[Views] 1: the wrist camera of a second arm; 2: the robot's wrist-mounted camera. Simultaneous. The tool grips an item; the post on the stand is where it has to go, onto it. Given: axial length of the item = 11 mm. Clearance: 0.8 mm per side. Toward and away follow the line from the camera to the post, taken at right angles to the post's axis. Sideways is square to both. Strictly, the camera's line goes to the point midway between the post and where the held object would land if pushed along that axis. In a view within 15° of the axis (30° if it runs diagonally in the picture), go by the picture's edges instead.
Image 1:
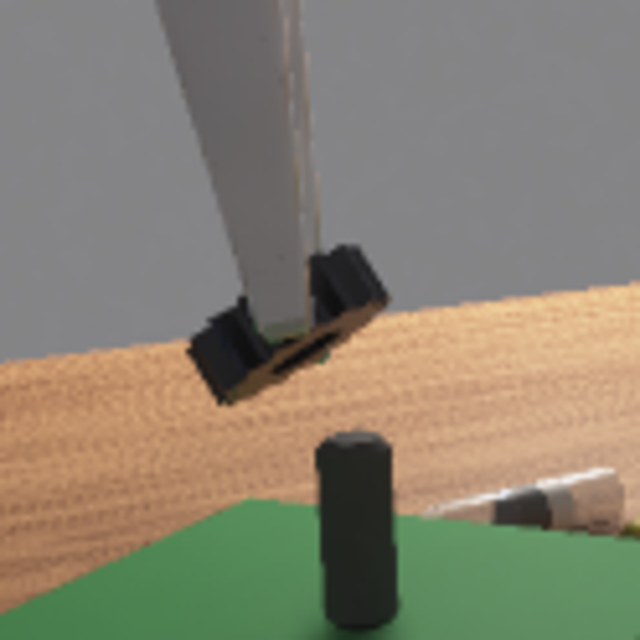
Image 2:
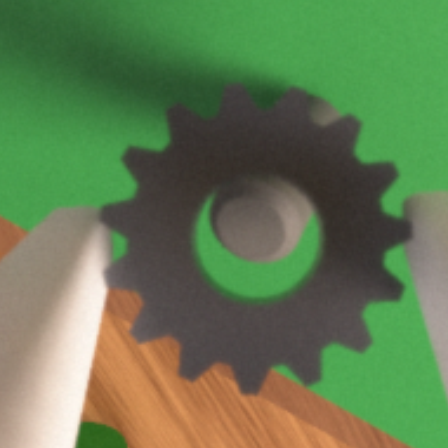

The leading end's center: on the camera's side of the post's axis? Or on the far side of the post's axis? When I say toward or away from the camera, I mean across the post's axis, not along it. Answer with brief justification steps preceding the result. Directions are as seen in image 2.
Image 2: leading end at (257, 236), post at (251, 228)
Image 1: leading end at (306, 352), post at (352, 436)
Let g be the gap along the axis, d the offset away from image 2's camera, and s the offset to the right in image 2
s ≈ 1.2 mm
In image 2 it looks 0.4 mm out along the axis: 0.57 g + 0.82 d - 0.01 s = 0.4
In image 1 it looks 14.6 mm out along the axis: 0.97 g - 0.12 d + 0.2 s = 14.6
Solving: g = 13.7 mm, d = -9.0 mm
So: Camera's side
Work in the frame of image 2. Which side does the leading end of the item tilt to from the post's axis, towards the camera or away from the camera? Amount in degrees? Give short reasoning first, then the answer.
Leading end at (257, 236)
10 mm back along its center line: (257, 238)
If it were straight, that would be at (232, 281)
The difference has a component of 40.9 px towards the camera
At about 7.32 px/mm, that's 40.9 / 7.32 = 5.6 mm
Its back end leans asin(5.6 / 10) = 34° that way, so its leading end points away from the camera
So: 34° away
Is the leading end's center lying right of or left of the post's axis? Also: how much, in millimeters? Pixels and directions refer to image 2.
1.2 mm right
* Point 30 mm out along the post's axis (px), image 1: (343, 257)
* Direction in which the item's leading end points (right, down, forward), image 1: [0.53, 0.83, -0.14]
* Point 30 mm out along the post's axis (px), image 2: (174, 363)
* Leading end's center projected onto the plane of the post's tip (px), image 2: (287, 183)
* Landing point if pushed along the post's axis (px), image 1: (310, 431)
